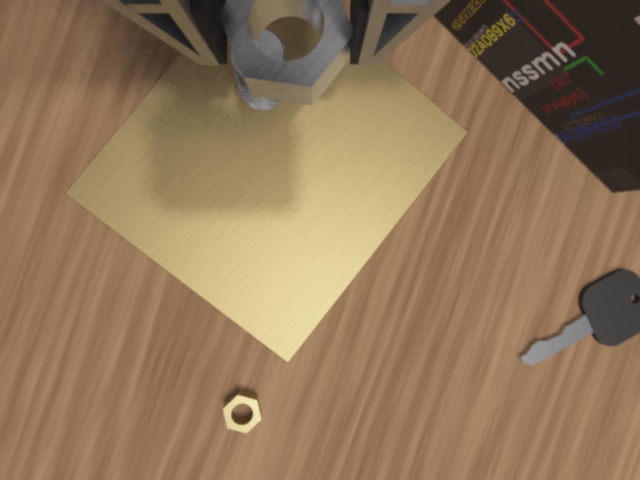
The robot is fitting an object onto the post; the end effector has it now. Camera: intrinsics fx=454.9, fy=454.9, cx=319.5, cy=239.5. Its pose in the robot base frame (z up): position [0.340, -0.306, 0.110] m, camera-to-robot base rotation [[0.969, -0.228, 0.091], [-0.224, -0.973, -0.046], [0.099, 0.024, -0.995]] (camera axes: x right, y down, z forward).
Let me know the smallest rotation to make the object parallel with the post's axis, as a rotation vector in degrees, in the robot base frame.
[3, 5, 0]
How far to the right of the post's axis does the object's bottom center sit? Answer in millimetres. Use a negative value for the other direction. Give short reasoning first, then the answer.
Bottom at (290, 49), post at (258, 53)
Gap along the axis ≈ 19.5 mm
Pushed straight on, it lands at (288, 76)
Its miss has a component of 29.6 px right
Scale that way ≈ 3.51 px/mm
Offset = 29.6 / 3.51 = 8.4 mm
Final answer: 8.4
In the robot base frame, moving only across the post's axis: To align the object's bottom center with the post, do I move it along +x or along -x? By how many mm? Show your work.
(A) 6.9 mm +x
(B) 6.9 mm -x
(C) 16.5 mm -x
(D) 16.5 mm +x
Move right ≈ -8.4 mm, along [0.98, -0.22, 0.00]
Move to the far side ≈ 6.1 mm, along [0.22, 0.98, 0.00]
x: -8.4 × 0.98 + 6.1 × 0.22 = -6.9 mm
Final answer: B
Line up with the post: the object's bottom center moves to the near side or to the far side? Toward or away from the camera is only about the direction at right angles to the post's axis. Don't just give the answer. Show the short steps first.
Bottom at (290, 49), post at (258, 53)
Gap along the axis ≈ 19.5 mm
Pushed straight on, it lands at (288, 76)
Its miss has a component of 21.5 px to the near side
Scale that way ≈ 3.53 px/mm
Offset = 21.5 / 3.53 = 6.1 mm
Final answer: far side
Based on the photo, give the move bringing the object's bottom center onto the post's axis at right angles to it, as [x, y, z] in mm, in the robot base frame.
[-6.9, 7.8, 0.0]
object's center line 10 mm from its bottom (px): (287, 30)
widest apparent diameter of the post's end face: 52 px
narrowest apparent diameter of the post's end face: 50 px
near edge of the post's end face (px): (258, 79)
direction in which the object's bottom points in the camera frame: [0.00, 0.00, 1.00]
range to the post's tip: 14.1 cm
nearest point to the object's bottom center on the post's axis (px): (255, 23)
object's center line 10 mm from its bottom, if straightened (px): (292, 31)
